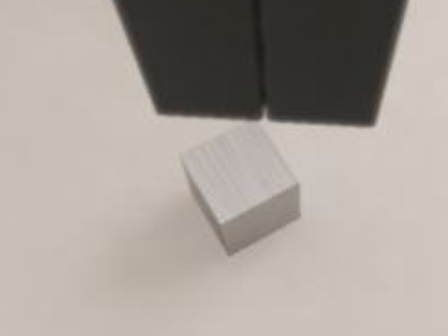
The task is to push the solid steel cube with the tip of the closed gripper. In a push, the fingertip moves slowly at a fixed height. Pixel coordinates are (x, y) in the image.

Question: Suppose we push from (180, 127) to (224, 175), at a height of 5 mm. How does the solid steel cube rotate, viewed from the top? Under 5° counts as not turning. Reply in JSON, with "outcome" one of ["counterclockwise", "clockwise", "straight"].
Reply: {"outcome": "straight"}
